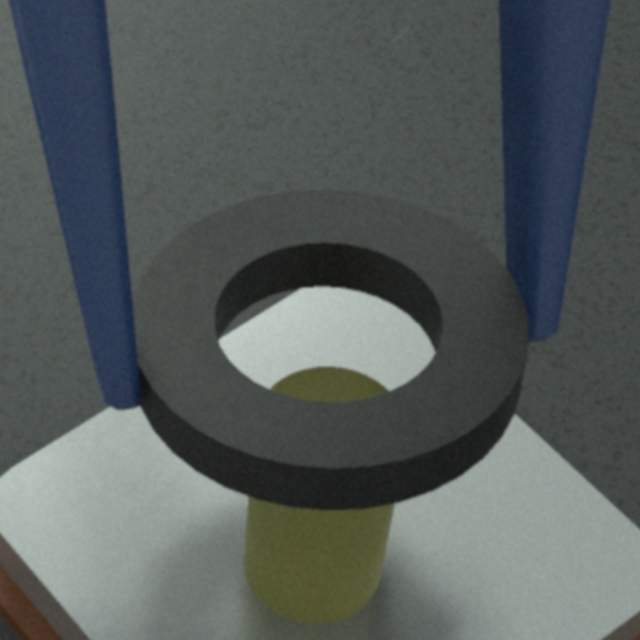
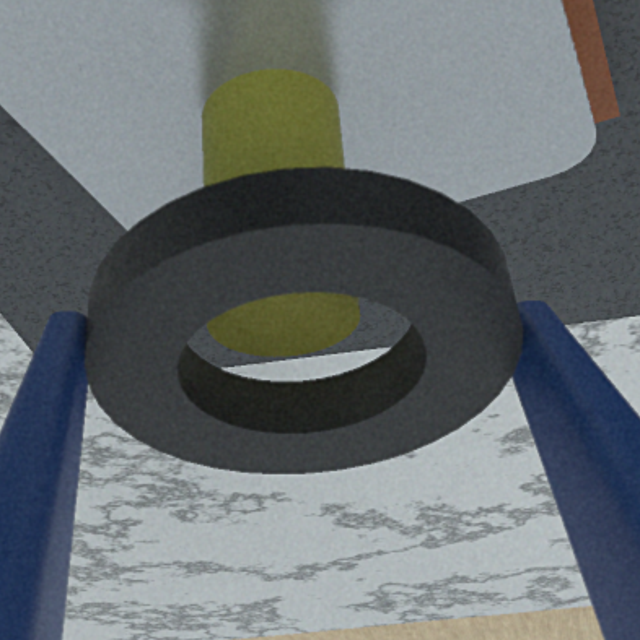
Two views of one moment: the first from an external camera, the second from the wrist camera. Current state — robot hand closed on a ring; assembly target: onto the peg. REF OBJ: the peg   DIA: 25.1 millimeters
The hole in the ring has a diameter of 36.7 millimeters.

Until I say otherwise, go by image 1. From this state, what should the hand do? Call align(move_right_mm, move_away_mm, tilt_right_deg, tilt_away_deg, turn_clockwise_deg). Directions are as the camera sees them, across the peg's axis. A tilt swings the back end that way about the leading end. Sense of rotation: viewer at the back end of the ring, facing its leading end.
align(2.3, -9.5, 3, -7, 0)
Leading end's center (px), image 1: (325, 363)
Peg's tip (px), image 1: (330, 427)
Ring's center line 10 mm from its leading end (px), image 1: (327, 320)
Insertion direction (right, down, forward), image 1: [0.02, 0.58, 0.82]
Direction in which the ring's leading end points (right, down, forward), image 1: [0.04, 0.68, 0.73]
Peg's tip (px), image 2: (283, 321)
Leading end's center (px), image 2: (296, 314)
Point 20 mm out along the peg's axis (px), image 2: (290, 434)
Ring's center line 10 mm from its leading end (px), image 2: (301, 368)
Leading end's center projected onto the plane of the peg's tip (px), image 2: (294, 290)
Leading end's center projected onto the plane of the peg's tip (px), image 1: (323, 379)
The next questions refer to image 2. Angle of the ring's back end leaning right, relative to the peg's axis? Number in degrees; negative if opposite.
1
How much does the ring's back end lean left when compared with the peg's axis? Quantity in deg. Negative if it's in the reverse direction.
-1
